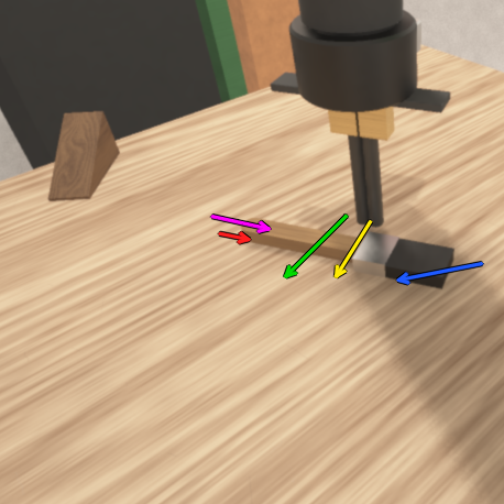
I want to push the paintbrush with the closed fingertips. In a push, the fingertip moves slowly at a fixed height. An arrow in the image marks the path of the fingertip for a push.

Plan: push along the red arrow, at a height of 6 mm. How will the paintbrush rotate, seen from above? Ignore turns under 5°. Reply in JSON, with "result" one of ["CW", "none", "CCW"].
{"result": "none"}
